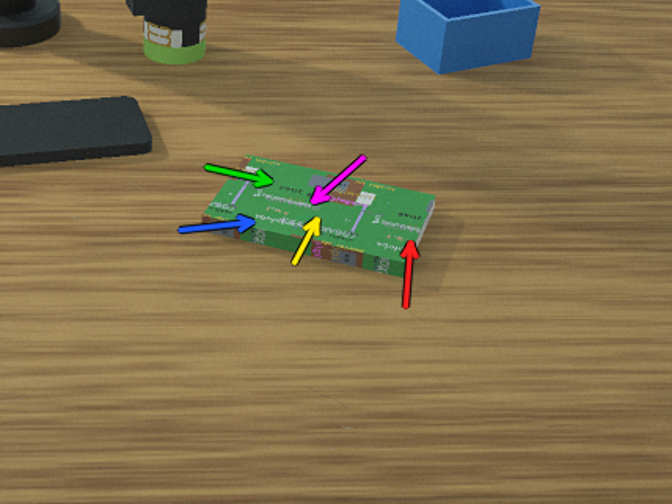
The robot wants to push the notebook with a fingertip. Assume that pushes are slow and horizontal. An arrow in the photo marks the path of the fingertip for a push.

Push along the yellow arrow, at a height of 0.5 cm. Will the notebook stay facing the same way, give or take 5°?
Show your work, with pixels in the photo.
The push goes from (294, 262) to (317, 219).
In the photo, it goes mostly up.
The center of mass is at (320, 212).
The push's line passes through the center of mass.
Pushing up, through the center of mass, slides it with almost no turn.
Answer: Yes
